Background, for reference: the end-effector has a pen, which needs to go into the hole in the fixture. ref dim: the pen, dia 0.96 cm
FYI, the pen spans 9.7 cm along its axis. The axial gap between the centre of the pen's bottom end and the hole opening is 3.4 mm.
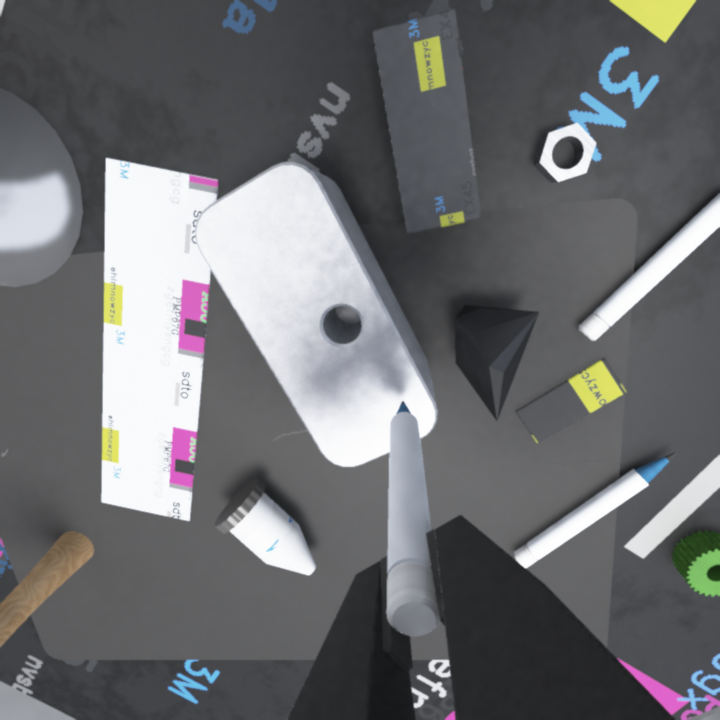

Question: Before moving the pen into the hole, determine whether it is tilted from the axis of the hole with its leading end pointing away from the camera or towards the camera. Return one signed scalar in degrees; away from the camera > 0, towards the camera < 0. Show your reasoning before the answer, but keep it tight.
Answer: If it were straight, the pen would be seen about 23° from end-on
It's seen about 23° from end-on
Its back end leans 23 - 23 = 0°
Answer: 0
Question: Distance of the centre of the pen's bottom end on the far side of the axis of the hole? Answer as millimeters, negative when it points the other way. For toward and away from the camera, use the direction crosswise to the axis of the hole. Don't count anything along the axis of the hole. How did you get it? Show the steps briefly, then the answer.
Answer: Leading end at (403, 401), hole at (342, 326)
Gap along the axis ≈ 3.4 mm
Pushed straight in, it lands at (403, 398)
Its miss has a component of 60.1 px away from the camera
Scale that way ≈ 2.55 px/mm
Offset = 60.1 / 2.55 = 23.6 mm
Answer: +23.6
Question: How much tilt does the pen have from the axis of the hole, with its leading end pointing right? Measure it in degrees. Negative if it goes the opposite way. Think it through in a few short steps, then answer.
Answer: Leading end at (403, 401)
50 mm back along its center line: (406, 474)
If it were straight, that would be at (403, 473)
The difference has a component of 3.0 px right
At about 3.71 px/mm, that's 3.0 / 3.71 = 0.8 mm
Its back end leans asin(0.8 / 50) = 1° that way, so its leading end points left
Answer: -1
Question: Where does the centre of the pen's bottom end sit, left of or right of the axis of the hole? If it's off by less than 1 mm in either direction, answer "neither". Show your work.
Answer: Leading end at (403, 401), hole at (342, 326)
Gap along the axis ≈ 3.4 mm
Pushed straight in, it lands at (403, 398)
Its miss has a component of 73.1 px right
Scale that way ≈ 2.68 px/mm
Offset = 73.1 / 2.68 = 27.3 mm
Answer: right
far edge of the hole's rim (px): (339, 344)
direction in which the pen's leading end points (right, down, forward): [0.07, -0.31, 0.95]
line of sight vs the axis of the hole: 15°
